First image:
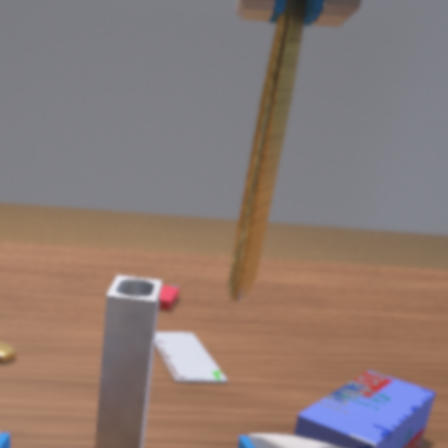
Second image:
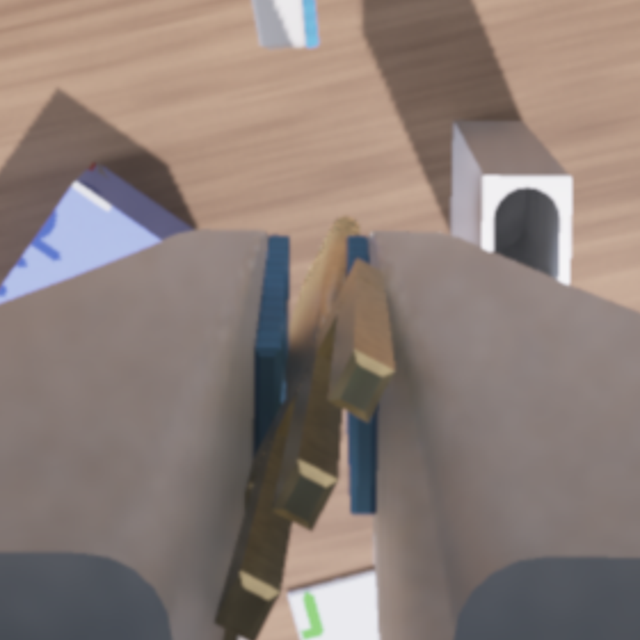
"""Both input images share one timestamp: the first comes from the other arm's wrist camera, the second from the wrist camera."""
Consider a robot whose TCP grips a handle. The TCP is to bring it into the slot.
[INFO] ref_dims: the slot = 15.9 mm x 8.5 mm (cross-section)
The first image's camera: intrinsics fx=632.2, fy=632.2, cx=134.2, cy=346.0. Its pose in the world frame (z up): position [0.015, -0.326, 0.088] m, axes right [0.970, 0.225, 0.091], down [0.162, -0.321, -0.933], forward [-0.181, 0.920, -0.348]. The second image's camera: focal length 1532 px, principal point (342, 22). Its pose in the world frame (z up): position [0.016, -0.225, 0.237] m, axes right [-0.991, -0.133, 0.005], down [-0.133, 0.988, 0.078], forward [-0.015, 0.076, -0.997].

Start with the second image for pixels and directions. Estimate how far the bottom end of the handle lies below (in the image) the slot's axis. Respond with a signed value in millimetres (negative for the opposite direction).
+1
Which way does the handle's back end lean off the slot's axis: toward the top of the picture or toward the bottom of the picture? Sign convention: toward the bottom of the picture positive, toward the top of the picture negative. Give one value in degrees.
-7
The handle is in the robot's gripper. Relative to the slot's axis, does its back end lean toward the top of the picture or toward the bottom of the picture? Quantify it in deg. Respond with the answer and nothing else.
Up, 7°
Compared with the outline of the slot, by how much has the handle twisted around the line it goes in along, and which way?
Clockwise, 27°.
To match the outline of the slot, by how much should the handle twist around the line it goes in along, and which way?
Anticlockwise, 27°.
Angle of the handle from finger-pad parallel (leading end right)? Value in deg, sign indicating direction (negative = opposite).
+2
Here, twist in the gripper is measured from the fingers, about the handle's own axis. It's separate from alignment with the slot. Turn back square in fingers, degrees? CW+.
-27°
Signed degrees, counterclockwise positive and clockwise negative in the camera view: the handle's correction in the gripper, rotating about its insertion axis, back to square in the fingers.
27°
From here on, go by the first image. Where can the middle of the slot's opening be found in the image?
(135, 287)
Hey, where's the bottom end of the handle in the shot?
(239, 296)
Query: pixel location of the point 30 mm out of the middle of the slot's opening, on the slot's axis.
(148, 154)
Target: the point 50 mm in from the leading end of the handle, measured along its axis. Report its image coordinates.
(283, 61)
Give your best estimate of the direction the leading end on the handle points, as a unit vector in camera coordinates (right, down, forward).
[-0.10, 0.88, 0.46]
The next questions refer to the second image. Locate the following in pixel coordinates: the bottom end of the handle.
(332, 254)
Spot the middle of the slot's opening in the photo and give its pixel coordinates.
(526, 249)
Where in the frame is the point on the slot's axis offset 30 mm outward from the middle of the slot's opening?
(561, 313)
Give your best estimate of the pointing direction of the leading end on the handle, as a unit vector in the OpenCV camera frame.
[0.01, 0.05, 1.00]
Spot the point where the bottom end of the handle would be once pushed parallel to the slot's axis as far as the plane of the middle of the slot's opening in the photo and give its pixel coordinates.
(332, 253)
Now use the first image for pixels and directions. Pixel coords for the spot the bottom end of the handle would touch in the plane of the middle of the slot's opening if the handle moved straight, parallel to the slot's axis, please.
(238, 298)
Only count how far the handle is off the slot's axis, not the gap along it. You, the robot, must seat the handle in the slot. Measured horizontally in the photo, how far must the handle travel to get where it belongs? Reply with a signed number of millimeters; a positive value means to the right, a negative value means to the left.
-24 mm
